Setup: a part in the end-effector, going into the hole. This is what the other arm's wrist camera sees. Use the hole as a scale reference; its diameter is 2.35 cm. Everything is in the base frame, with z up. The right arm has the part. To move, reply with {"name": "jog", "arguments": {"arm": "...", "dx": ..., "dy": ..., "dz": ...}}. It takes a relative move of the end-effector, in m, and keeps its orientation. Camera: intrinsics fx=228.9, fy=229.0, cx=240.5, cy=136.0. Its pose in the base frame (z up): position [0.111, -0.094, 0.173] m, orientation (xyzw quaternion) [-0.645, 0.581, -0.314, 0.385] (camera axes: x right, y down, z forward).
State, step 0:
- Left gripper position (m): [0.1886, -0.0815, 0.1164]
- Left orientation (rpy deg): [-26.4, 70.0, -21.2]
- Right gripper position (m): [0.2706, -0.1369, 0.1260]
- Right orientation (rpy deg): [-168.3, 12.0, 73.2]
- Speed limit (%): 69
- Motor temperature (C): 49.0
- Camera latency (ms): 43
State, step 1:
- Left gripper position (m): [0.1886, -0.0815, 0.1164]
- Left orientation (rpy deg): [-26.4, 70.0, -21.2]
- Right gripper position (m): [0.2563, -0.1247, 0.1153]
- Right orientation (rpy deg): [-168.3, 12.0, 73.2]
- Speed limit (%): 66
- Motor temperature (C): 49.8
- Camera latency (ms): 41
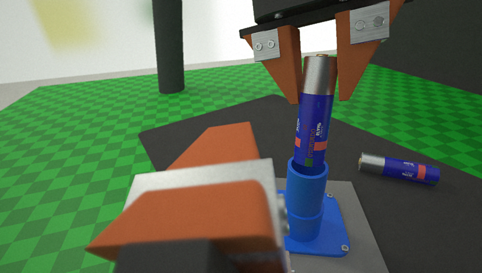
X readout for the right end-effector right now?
0.2563 m
